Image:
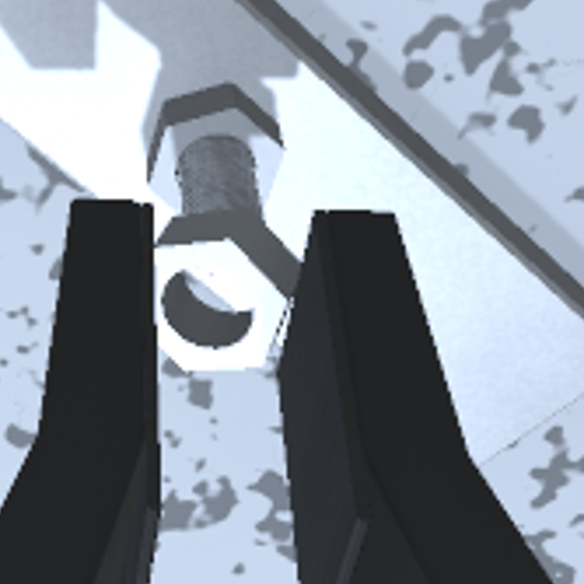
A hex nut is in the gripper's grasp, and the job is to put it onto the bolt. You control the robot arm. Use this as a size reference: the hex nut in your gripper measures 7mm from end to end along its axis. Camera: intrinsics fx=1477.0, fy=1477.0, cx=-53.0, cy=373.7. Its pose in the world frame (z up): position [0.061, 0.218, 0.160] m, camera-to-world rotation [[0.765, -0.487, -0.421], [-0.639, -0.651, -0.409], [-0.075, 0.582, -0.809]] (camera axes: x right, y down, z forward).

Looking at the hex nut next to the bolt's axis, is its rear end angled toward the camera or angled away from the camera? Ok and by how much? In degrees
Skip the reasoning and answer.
toward, 6°

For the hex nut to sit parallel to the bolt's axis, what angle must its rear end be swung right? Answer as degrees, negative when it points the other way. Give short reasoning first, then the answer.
Leading end at (227, 272)
10 mm back along its center line: (196, 325)
If it were straight, that would be at (236, 332)
The difference has a component of 37.9 px left
At about 11.63 px/mm, that's 37.9 / 11.63 = 3.3 mm
Its rear end leans asin(3.3 / 10) = 19° that way, so its leading end points right
Answer: 19

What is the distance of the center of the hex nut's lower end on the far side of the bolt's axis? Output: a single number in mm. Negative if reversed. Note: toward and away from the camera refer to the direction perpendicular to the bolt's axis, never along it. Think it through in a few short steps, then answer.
Leading end at (227, 272), bolt at (227, 243)
Gap along the axis ≈ 8.3 mm
Pushed straight on, it lands at (220, 227)
Its miss has a component of 17.2 px toward the camera
Scale that way ≈ 8.83 px/mm
Offset = 17.2 / 8.83 = 1.9 mm
Answer: -1.9

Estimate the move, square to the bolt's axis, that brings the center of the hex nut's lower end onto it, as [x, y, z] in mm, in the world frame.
[-0.5, -1.9, 0.0]

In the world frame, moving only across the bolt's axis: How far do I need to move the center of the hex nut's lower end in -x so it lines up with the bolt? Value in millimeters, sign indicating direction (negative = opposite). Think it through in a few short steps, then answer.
Move right ≈ 0.4 mm, along [0.90, -0.44, 0.00]
Move away from the camera ≈ 2.0 mm, along [-0.44, -0.90, 0.00]
x: 0.4 × 0.9 + 2.0 × -0.44 = -0.5 mm
Answer: 0.5

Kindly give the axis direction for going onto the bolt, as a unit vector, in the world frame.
[0.00, 0.00, -1.00]
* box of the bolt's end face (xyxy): [187, 209, 266, 276]
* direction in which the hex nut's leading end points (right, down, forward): [0.41, -0.52, 0.75]
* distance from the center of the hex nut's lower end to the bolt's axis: 2.0 mm
